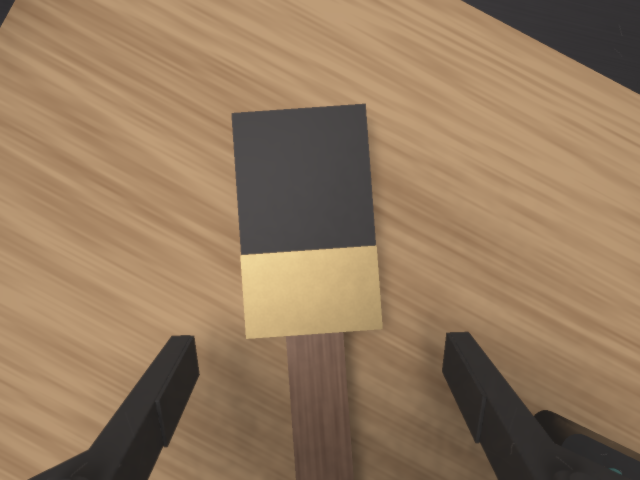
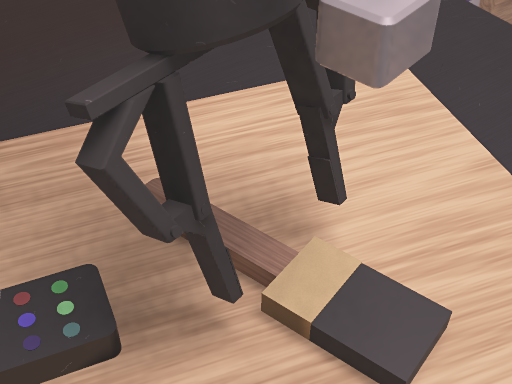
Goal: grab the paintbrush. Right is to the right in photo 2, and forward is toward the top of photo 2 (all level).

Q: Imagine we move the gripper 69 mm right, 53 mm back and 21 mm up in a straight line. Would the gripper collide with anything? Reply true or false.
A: false
